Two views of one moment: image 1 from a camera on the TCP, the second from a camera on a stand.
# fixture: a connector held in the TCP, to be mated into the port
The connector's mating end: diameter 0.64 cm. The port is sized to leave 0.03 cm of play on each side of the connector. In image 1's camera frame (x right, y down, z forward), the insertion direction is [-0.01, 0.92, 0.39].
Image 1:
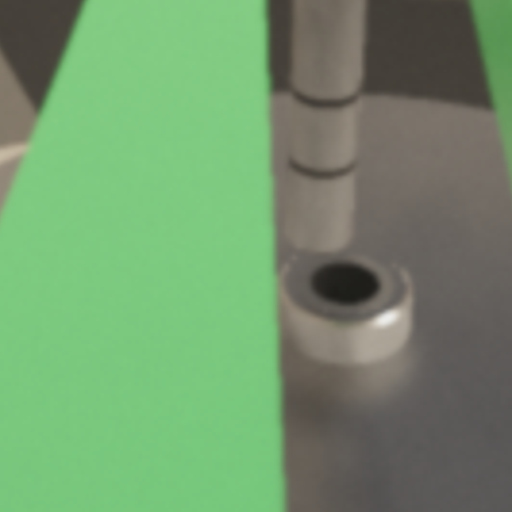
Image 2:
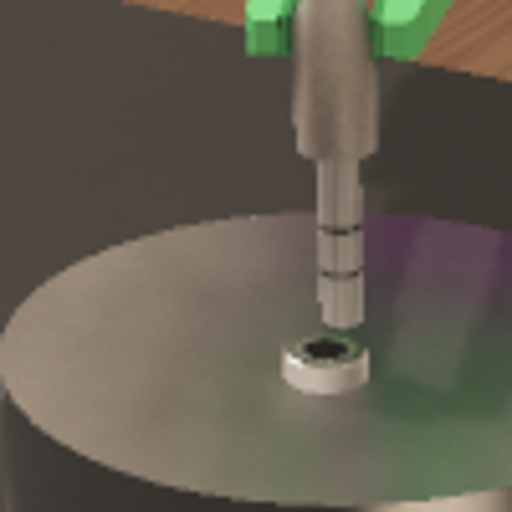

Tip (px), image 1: [317, 241]
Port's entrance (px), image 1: [345, 283]
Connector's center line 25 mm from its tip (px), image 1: [329, 10]
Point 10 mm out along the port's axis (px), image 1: [349, 196]
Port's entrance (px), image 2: [325, 349]
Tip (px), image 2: [343, 323]
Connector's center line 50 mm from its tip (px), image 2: [332, 23]
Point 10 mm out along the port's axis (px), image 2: [324, 290]
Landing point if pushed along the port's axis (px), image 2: [343, 350]
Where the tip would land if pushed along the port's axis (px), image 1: [316, 281]
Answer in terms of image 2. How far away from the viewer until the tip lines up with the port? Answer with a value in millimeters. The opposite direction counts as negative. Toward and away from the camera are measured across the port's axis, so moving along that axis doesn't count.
0.6
